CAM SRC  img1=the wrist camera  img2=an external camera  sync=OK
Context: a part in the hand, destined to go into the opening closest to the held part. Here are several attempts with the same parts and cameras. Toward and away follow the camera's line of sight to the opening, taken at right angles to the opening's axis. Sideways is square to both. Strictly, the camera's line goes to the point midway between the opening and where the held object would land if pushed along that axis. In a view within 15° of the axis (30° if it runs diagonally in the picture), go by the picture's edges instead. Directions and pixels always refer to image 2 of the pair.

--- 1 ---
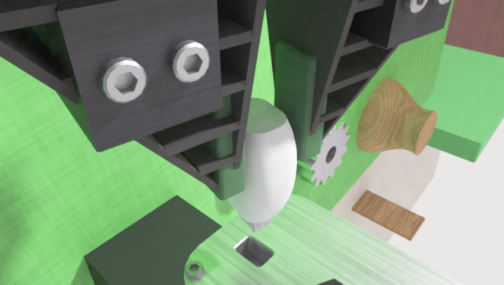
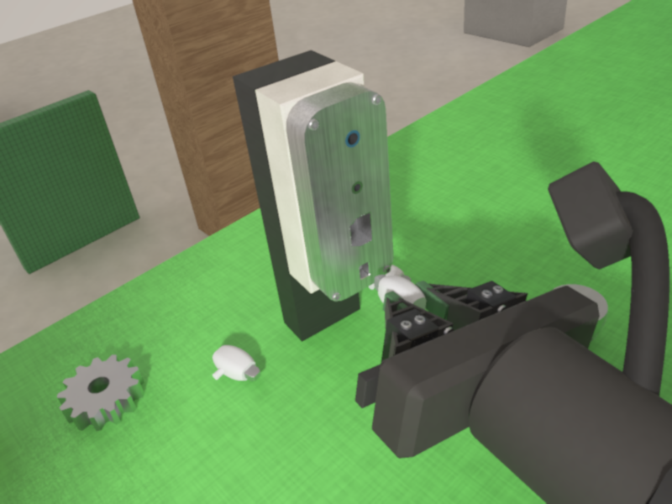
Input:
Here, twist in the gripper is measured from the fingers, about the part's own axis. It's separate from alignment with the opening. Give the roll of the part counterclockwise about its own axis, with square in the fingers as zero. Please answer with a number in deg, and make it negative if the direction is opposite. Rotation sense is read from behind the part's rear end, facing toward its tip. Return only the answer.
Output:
0
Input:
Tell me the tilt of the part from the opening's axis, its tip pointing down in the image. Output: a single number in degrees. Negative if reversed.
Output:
3
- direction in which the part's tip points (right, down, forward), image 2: [-0.58, -0.40, 0.71]
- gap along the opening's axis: 10.9 mm

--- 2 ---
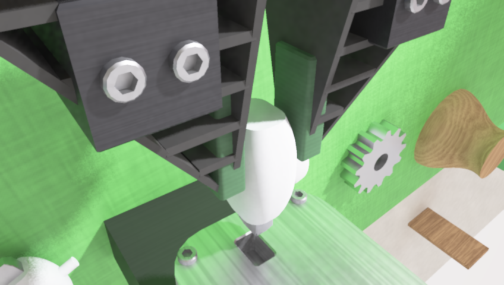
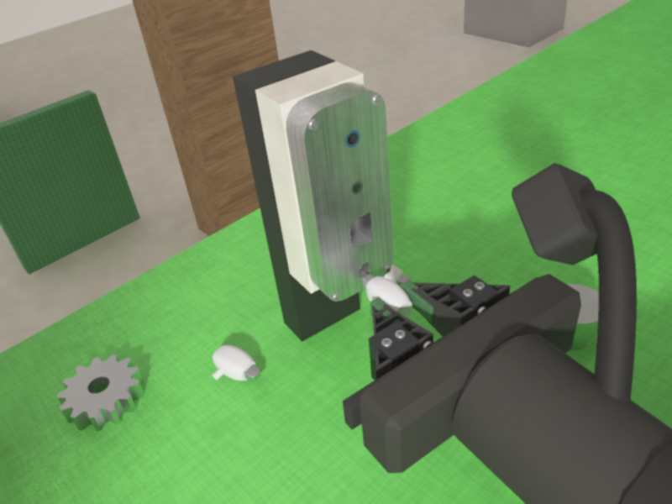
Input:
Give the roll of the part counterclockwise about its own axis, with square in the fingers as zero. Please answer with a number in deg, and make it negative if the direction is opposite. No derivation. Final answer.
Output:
0
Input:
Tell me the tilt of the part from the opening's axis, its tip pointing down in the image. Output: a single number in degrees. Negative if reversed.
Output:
0
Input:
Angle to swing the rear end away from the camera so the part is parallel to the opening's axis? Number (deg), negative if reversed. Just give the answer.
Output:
-1
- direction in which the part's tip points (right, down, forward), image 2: [-0.58, -0.47, 0.67]
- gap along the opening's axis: 3.4 mm

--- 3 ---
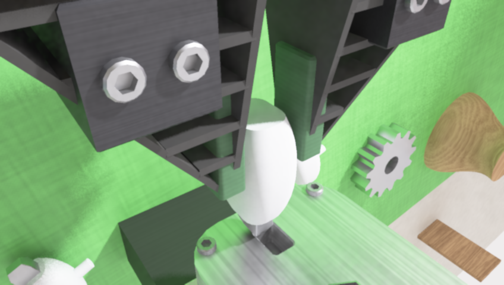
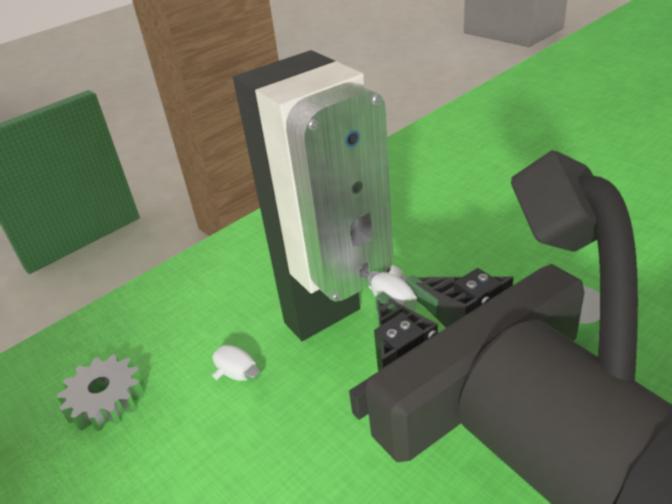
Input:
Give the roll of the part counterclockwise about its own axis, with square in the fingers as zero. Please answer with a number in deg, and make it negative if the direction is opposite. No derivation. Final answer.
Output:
0
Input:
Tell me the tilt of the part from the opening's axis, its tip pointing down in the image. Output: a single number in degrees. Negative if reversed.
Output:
1
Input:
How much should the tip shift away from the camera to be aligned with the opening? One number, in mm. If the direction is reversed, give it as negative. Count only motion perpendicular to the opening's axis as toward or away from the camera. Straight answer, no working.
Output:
-5.0
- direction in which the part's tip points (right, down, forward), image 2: [-0.58, -0.44, 0.69]
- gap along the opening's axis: 1.7 mm

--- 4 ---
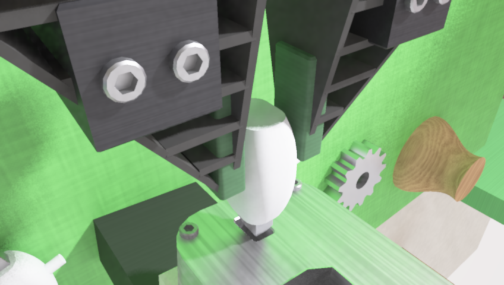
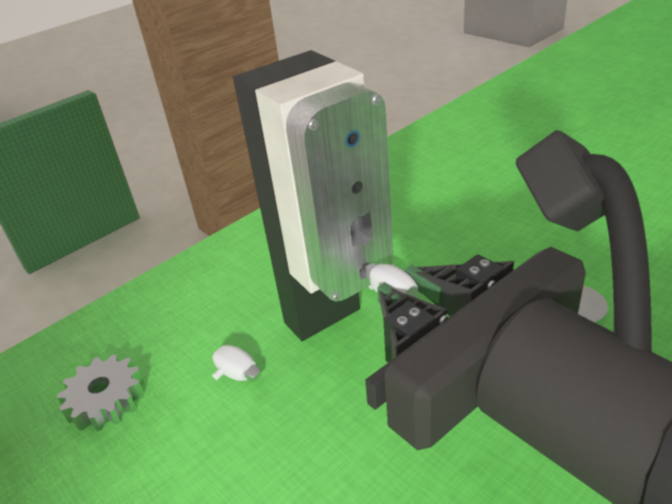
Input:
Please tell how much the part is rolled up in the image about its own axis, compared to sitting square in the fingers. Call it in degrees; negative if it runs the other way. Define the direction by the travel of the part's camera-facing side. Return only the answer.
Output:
0
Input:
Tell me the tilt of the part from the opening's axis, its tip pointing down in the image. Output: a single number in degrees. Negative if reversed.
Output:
6
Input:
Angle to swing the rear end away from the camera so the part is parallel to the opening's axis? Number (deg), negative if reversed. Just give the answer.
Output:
-3
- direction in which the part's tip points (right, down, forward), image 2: [-0.65, -0.40, 0.65]
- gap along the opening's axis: 1.5 mm

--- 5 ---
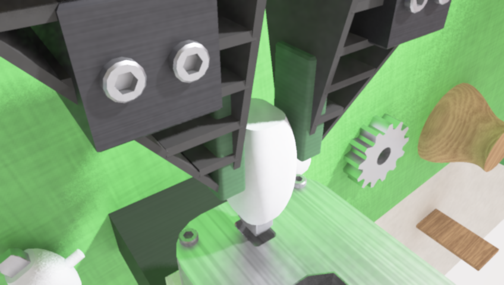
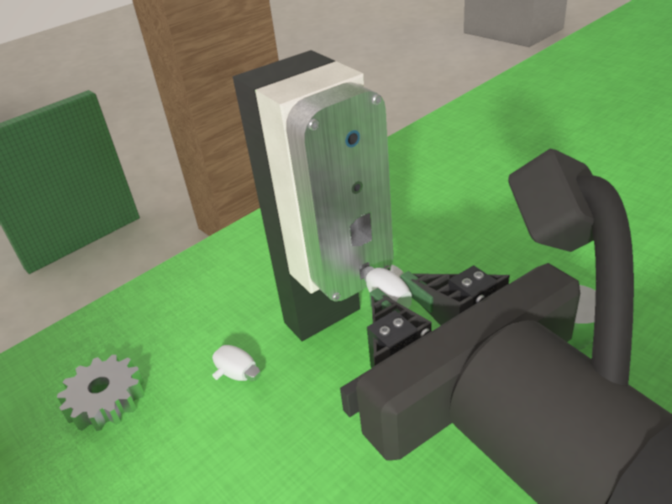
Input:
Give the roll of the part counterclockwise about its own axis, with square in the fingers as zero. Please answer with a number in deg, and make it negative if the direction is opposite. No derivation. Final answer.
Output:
0
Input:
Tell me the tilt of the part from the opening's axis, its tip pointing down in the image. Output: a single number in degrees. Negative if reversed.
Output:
0
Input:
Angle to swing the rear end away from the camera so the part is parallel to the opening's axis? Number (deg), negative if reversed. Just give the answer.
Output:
0
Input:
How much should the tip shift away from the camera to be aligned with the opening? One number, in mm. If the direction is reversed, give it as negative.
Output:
0.0
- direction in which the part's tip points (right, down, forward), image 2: [-0.57, -0.46, 0.68]
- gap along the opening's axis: 1.0 mm
